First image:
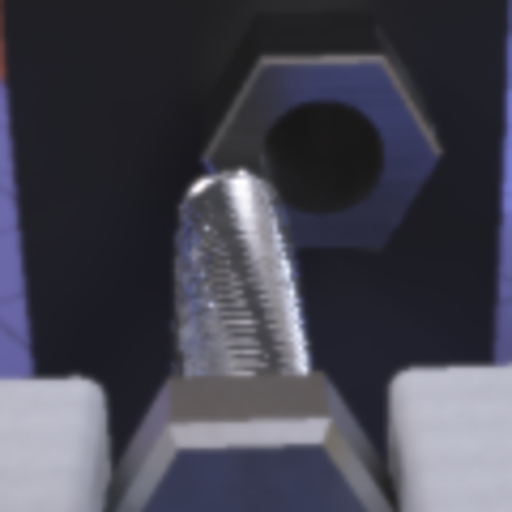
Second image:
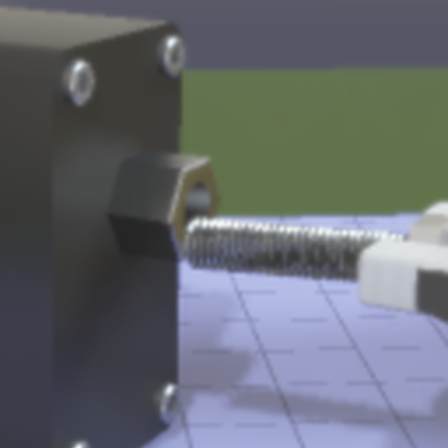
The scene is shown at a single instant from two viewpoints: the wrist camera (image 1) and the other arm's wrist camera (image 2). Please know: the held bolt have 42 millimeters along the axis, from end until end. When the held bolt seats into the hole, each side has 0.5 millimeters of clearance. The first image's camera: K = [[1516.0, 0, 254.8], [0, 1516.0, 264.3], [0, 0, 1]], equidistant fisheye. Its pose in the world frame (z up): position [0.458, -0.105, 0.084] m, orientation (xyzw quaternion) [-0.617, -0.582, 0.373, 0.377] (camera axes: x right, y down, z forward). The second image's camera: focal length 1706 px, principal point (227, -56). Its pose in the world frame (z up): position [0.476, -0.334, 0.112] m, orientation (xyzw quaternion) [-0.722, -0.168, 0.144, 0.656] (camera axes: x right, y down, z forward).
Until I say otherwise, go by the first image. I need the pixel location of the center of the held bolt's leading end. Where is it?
(233, 222)
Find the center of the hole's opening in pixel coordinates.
(323, 158)
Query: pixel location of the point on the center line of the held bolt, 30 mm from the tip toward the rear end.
(245, 423)
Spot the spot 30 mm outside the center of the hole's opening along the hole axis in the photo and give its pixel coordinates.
(355, 365)
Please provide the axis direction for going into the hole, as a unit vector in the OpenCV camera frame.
[-0.02, -0.44, 0.90]
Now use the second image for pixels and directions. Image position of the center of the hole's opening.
(196, 210)
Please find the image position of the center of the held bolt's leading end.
(195, 244)
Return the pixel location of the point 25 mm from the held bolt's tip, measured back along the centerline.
(344, 255)
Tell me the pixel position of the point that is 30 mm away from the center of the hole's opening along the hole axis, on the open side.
(372, 235)
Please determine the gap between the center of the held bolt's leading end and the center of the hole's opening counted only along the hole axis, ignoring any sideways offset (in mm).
3 mm
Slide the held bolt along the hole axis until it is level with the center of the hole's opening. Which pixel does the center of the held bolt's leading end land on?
(176, 241)
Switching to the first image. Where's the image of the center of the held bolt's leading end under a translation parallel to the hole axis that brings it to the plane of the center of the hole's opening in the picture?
(232, 204)
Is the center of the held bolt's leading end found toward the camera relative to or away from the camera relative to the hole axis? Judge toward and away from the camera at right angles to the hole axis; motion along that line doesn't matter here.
away
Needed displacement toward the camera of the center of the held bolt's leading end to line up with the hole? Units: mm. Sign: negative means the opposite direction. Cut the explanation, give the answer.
+3
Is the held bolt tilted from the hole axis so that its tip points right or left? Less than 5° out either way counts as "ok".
ok
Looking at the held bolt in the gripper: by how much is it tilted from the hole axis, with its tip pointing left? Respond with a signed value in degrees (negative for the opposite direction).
+1.2
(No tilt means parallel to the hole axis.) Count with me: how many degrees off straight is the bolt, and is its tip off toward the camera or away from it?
3.7 degrees, away from the camera.
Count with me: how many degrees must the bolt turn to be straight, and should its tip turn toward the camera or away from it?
3.7 degrees, toward the camera.
